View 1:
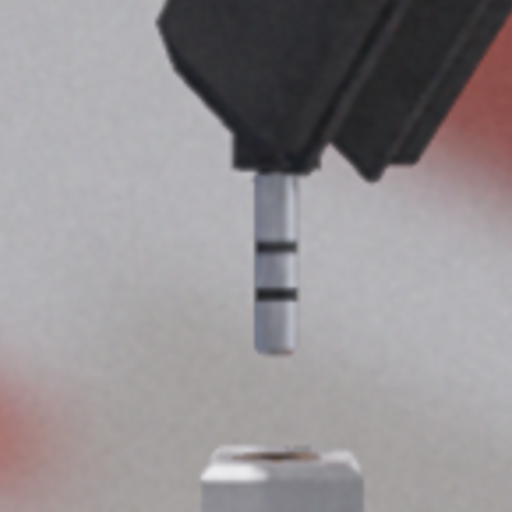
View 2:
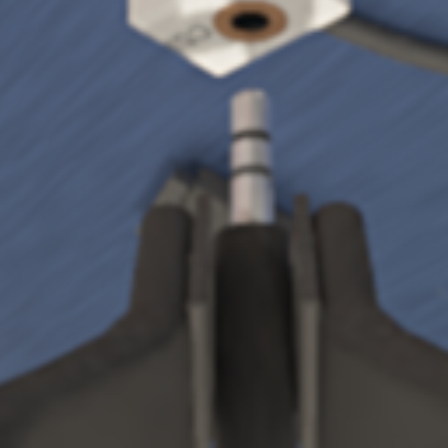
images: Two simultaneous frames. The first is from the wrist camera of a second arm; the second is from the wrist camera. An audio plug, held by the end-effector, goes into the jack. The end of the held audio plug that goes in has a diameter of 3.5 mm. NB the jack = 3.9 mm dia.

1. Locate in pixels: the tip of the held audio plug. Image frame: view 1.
x=276, y=355
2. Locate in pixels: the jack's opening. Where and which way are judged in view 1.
x=276, y=457
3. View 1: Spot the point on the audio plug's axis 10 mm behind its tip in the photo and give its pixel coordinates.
x=276, y=223
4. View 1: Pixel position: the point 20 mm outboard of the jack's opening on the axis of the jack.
x=276, y=197
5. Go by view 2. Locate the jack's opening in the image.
x=250, y=21
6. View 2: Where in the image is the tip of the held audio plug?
x=251, y=97
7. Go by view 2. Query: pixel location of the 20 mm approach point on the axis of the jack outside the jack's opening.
x=252, y=216
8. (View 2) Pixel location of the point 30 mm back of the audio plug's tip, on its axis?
x=255, y=416
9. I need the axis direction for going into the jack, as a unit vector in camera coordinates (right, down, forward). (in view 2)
[-0.01, -0.92, 0.40]
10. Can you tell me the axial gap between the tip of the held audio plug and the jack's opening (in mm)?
8 mm
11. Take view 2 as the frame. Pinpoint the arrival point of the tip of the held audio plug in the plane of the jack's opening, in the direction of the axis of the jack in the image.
x=250, y=21
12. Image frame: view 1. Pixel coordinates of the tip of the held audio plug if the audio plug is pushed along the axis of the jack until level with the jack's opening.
x=276, y=457
